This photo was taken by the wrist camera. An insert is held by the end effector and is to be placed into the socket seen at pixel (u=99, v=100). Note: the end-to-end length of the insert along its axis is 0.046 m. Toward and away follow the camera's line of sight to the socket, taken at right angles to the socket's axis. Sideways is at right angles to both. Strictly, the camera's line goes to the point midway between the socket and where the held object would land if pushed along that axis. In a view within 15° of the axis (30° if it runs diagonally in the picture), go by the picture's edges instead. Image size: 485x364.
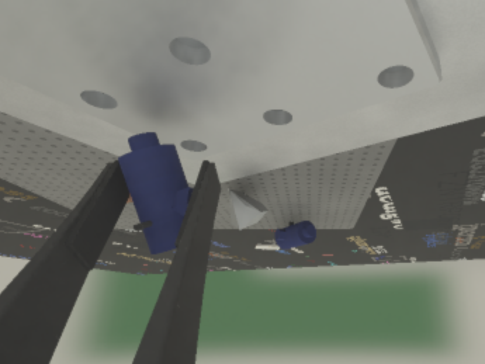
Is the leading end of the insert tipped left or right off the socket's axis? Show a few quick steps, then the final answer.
Leading end at (141, 135)
30 mm back along its center line: (166, 207)
If it were straight, that would be at (128, 208)
The difference has a component of 38.6 px right
At about 2.83 px/mm, that's 38.6 / 2.83 = 13.6 mm
Its tail end leans asin(13.6 / 30) = 27° that way, so its leading end points left
So: left
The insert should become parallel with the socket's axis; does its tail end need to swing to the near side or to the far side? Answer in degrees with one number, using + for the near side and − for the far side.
11
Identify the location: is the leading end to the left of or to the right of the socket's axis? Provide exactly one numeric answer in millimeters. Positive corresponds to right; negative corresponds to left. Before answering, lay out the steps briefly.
Leading end at (141, 135), socket at (99, 100)
Gap along the axis ≈ 6.9 mm
Pushed straight in, it lands at (144, 120)
Its miss has a component of 48.5 px right
Scale that way ≈ 3.0 px/mm
Offset = 48.5 / 3.0 = 16.2 mm
So: 16.2
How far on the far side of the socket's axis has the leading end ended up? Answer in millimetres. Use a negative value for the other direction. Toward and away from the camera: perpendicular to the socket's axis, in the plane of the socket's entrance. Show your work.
Leading end at (141, 135), socket at (99, 100)
Gap along the axis ≈ 6.9 mm
Pushed straight in, it lands at (144, 120)
Its miss has a component of 8.8 px to the far side
Scale that way ≈ 1.23 px/mm
Offset = 8.8 / 1.23 = 7.2 mm
So: 7.2
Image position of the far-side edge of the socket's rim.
(98, 107)
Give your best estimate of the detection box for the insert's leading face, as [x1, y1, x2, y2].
[127, 131, 155, 139]
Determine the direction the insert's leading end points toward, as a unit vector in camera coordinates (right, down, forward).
[-0.30, -0.95, -0.06]
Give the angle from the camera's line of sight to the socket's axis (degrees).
61
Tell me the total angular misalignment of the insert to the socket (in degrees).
29
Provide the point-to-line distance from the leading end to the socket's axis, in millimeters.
17.7
